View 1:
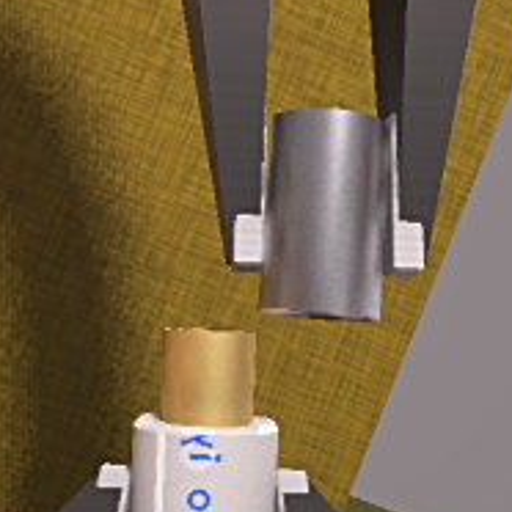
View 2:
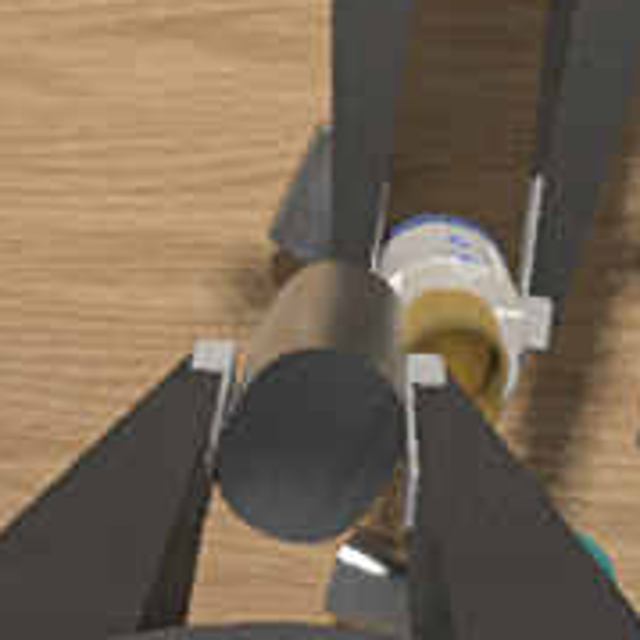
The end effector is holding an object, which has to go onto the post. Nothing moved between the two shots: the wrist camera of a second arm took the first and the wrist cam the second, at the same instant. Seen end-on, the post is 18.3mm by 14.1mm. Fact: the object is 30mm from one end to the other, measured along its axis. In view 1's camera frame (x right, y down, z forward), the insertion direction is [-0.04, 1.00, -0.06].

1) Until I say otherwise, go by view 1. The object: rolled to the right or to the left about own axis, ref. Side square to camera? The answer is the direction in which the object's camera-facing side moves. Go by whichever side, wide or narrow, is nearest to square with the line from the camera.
Left
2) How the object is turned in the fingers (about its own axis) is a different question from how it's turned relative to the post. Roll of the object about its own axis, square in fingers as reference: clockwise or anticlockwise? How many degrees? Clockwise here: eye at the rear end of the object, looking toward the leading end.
Clockwise, 24.8°
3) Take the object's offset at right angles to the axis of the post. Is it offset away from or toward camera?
Toward
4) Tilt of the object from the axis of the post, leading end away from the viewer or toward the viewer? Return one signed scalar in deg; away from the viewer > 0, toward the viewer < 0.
-2.3
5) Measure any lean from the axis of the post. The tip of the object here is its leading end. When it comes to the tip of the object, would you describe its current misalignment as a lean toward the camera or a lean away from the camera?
Toward
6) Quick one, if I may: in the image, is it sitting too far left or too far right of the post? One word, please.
right
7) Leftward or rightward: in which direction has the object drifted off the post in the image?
Rightward
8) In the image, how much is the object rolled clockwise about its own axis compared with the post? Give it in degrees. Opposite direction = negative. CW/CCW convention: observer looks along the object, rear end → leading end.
20.1
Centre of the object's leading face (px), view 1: x=319, y=317
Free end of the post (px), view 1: x=210, y=329
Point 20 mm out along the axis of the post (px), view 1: x=216, y=203
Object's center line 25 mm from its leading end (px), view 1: x=330, y=157
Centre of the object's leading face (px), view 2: x=330, y=342
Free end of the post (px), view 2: x=451, y=386
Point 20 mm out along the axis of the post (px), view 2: x=463, y=450
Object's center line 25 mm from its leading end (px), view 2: x=313, y=426
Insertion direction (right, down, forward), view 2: [-0.03, -0.13, 0.99]
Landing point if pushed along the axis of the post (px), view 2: x=330, y=335
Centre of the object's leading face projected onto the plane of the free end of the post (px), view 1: x=318, y=334
